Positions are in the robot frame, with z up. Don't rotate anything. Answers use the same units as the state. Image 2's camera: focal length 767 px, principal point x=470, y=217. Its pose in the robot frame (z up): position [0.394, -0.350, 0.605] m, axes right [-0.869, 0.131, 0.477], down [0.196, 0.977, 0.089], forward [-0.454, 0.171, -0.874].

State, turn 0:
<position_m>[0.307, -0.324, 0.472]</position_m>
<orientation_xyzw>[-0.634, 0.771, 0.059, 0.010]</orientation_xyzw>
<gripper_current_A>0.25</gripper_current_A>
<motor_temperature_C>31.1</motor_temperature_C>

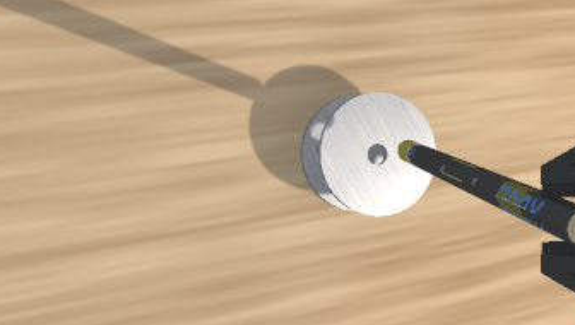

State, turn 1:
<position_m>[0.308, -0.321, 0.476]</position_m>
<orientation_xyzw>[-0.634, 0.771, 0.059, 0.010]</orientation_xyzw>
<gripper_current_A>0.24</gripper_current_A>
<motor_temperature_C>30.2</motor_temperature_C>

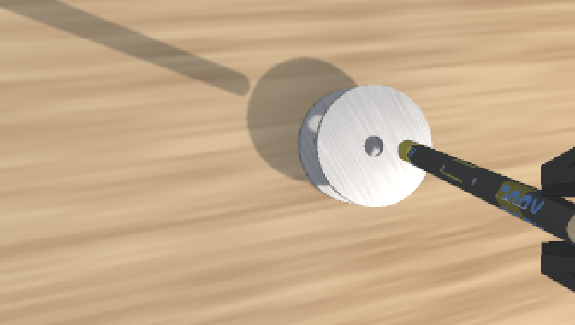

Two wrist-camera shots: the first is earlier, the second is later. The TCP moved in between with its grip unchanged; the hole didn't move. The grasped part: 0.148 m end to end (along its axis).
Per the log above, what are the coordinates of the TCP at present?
[0.308, -0.321, 0.476]
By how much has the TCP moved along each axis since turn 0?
[0.001, 0.003, 0.004]
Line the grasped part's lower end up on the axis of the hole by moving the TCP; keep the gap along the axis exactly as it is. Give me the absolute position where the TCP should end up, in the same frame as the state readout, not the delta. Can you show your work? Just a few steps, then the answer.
Now at [0.308, -0.321, 0.476]
Move by [0.000, -0.001, 0.000]
x: 0.308 + 0.000 = 0.308
y: -0.321 - 0.001 = -0.322
z: 0.476 + 0.000 = 0.476
So: [0.308, -0.322, 0.476]
